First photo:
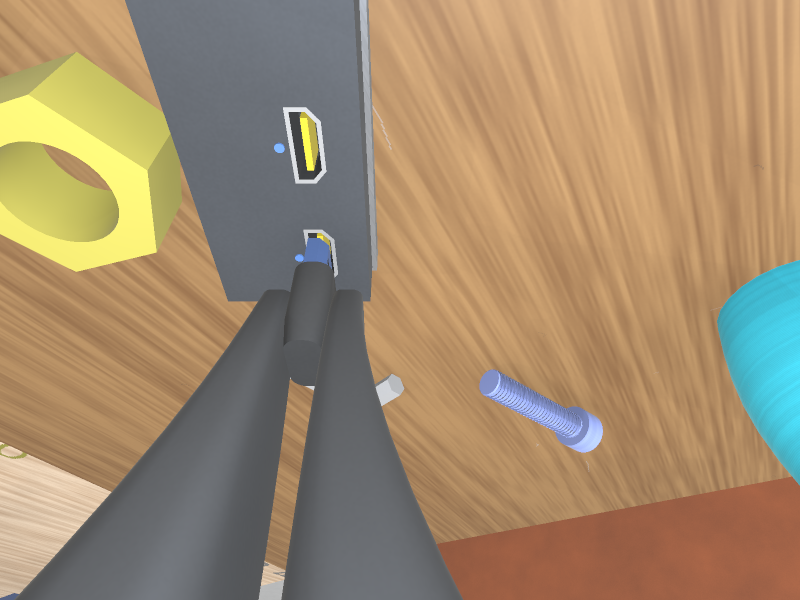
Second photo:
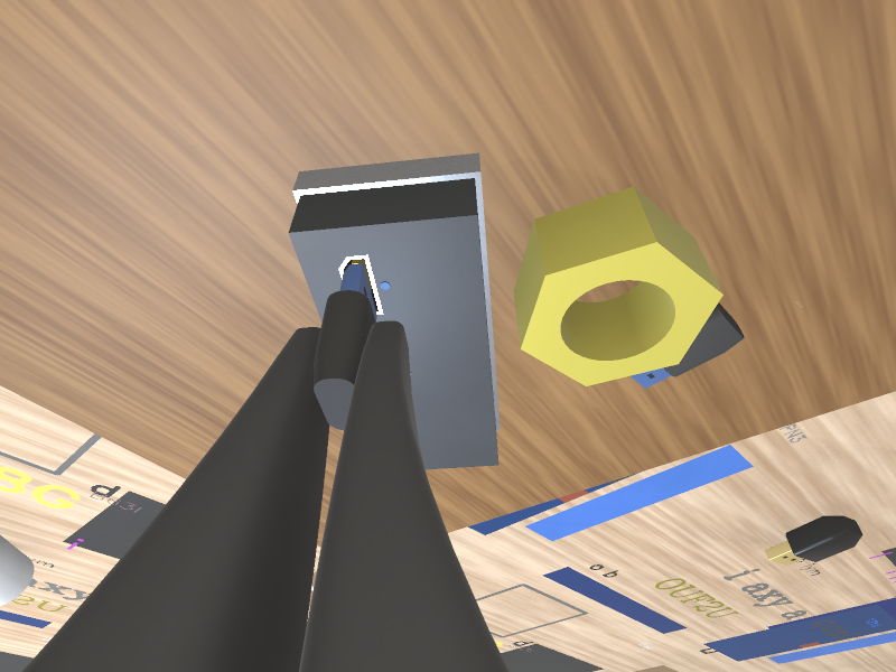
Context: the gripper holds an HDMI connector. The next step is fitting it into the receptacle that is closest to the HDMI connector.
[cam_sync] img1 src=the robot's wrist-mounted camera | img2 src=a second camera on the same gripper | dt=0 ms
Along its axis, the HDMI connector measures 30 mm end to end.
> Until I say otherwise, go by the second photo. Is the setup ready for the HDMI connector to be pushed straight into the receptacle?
Yes. It's lined up and straight, so slide it straight in.
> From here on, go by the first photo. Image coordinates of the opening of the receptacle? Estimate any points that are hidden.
(322, 257)
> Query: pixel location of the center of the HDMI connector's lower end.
(321, 261)
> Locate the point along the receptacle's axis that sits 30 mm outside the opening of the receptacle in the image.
(306, 360)
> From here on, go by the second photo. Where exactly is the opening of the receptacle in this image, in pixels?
(360, 287)
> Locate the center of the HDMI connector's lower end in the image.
(359, 290)
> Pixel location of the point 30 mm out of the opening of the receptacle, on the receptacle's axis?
(342, 402)
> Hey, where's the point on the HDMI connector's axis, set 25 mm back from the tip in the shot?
(344, 384)
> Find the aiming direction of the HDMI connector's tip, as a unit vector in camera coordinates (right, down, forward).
[0.00, -0.72, 0.69]
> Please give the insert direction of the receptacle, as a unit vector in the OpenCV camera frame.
[0.00, -0.72, 0.69]
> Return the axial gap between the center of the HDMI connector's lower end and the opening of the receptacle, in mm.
1.2 mm
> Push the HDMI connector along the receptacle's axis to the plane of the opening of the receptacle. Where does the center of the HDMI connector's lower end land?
(360, 286)
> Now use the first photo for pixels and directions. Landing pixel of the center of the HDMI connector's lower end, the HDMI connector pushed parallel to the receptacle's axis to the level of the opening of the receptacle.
(322, 257)
